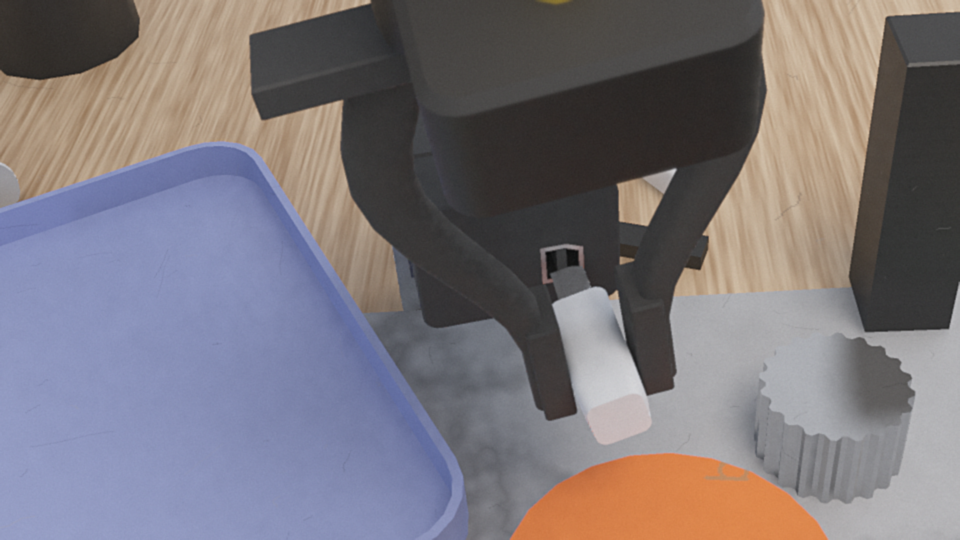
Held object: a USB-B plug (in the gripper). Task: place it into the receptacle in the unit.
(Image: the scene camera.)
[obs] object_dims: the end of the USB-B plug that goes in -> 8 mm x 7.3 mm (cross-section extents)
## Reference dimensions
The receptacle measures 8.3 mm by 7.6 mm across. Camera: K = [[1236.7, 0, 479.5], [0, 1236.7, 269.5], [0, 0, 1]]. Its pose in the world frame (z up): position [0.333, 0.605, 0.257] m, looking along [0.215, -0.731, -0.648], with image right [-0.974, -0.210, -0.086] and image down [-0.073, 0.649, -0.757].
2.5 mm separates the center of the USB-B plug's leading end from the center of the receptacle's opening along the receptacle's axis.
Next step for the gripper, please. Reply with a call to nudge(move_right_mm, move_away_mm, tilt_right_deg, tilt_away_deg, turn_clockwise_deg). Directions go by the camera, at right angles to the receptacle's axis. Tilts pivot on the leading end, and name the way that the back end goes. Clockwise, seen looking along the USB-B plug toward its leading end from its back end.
nudge(-0.4, -3.6, 0, 3, 14)
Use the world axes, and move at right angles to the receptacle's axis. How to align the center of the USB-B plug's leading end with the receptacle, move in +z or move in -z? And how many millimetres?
+z, 3 mm
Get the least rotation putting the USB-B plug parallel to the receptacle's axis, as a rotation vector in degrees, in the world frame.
[-3, -1, 1]
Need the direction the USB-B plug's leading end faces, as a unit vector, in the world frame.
[0.36, -0.93, -0.06]
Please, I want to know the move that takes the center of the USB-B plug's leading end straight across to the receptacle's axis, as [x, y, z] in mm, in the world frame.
[1.1, 0.4, 3.5]
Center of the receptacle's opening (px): [562, 262]
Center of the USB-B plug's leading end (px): [570, 280]
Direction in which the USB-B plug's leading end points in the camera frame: [-0.15, -0.59, 0.80]
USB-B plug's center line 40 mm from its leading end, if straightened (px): [617, 408]
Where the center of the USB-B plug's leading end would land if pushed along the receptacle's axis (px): [568, 273]
